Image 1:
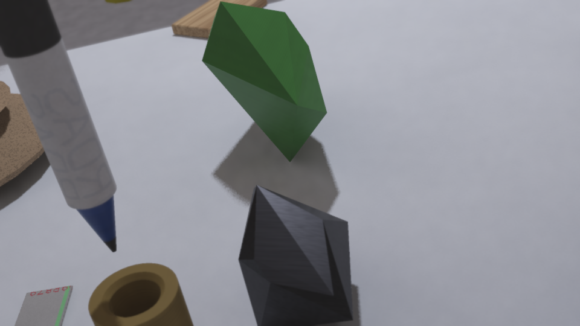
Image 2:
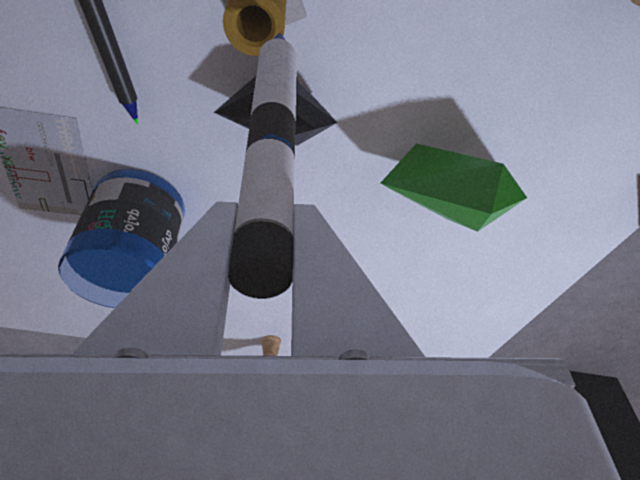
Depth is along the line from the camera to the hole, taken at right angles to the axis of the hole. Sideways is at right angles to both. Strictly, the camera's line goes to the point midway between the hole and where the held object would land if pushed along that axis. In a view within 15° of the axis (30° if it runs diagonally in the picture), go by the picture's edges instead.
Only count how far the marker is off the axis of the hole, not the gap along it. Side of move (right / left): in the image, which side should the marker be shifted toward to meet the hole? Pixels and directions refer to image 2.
Left

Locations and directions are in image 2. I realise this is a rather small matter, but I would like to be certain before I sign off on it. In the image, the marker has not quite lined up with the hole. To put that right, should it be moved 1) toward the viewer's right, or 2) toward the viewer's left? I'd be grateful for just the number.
2

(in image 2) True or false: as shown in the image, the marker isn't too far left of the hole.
True
